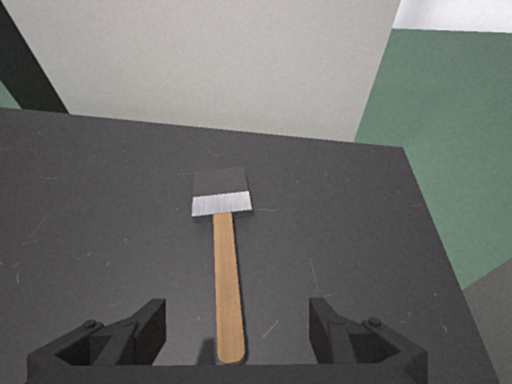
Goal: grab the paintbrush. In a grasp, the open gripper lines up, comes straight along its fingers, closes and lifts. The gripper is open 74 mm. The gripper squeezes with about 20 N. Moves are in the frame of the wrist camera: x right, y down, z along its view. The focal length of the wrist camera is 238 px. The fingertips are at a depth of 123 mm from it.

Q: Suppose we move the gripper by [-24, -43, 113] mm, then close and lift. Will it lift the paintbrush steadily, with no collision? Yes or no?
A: Yes

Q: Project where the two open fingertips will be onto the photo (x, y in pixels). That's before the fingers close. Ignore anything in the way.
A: [184, 215] and [259, 215]
